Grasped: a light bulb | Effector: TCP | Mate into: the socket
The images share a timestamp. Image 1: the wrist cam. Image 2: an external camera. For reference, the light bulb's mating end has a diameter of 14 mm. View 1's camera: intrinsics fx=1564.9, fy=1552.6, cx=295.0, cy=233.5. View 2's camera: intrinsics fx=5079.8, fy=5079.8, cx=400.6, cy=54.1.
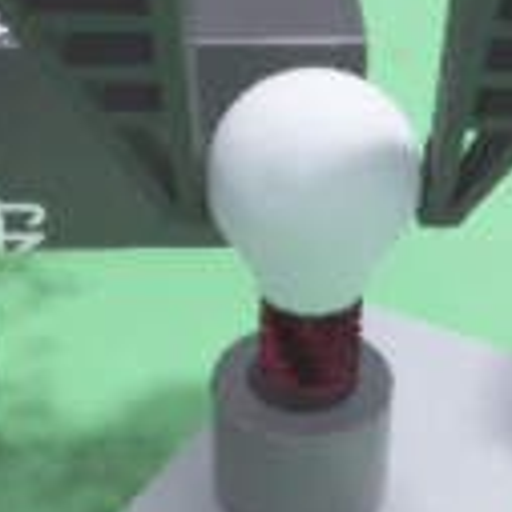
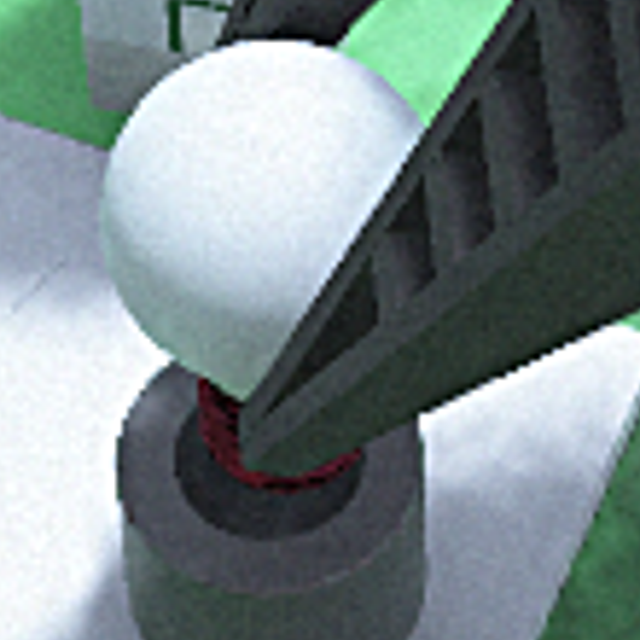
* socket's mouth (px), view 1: (302, 376)
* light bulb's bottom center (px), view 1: (309, 364)
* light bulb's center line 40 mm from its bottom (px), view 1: (315, 108)
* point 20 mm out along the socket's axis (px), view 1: (305, 258)
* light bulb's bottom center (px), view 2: (286, 423)
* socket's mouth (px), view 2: (269, 456)
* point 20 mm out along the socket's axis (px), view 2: (261, 324)
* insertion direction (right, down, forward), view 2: [0.01, 0.58, 0.82]
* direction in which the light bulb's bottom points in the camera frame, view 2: [0.01, 0.58, 0.82]
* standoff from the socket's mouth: 3 mm
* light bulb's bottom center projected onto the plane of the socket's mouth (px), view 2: (288, 446)
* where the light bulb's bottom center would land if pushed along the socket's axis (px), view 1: (308, 384)
